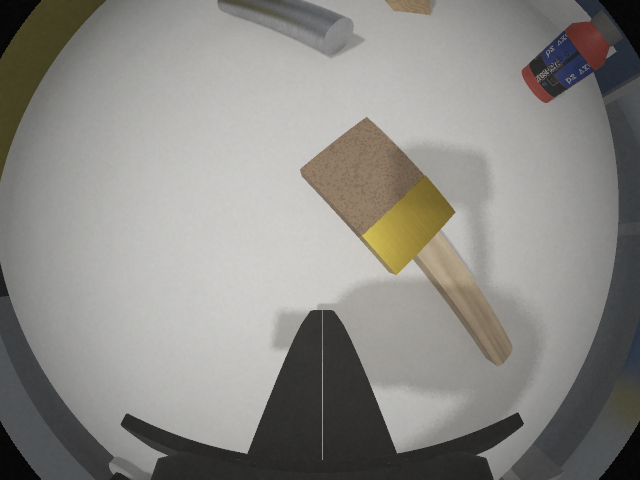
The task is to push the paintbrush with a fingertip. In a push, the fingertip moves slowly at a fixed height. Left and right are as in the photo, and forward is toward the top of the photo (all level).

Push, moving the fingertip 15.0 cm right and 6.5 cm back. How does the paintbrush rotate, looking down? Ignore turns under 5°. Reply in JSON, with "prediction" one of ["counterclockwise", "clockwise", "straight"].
{"prediction": "straight"}

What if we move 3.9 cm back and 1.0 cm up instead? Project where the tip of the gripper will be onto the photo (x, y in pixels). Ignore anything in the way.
(321, 385)
